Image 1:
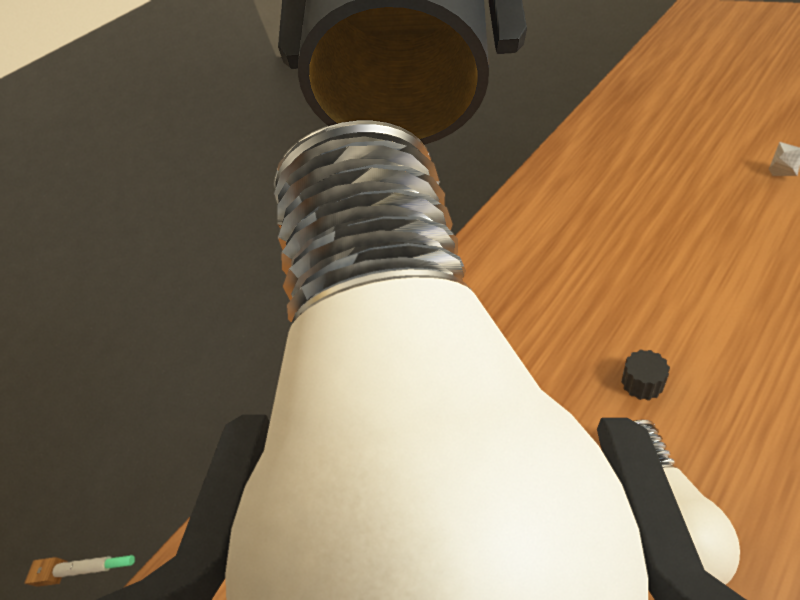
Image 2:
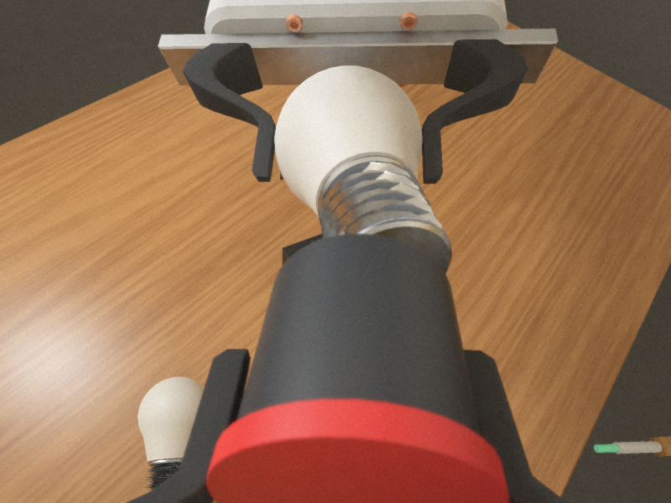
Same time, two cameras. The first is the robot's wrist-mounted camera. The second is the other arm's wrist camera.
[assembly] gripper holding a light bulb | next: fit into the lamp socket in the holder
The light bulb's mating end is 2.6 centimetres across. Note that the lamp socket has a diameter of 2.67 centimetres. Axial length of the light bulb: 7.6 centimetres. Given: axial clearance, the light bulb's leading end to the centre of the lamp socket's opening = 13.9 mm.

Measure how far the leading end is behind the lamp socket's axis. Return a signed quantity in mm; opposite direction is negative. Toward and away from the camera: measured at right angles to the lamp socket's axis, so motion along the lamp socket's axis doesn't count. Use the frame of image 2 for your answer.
5.5

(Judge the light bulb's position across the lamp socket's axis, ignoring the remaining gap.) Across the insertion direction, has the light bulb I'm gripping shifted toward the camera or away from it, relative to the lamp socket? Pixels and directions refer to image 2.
It has shifted away from the camera.

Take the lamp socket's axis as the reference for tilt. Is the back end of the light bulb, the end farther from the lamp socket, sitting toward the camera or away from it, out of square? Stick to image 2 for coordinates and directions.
Toward the camera
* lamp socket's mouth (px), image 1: [393, 85]
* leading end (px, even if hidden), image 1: [354, 177]
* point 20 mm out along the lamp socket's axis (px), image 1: [390, 190]
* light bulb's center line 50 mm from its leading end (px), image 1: [423, 511]
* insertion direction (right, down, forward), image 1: [0.02, -0.93, 0.38]
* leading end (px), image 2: [393, 271]
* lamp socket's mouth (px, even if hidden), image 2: [360, 303]
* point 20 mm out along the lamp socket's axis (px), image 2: [363, 232]
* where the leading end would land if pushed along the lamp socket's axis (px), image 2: [396, 325]
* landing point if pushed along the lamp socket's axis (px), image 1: [358, 110]

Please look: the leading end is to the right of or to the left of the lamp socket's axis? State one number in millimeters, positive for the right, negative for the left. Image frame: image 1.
-5.5

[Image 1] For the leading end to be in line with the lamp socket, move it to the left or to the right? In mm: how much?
right, 5.5 mm
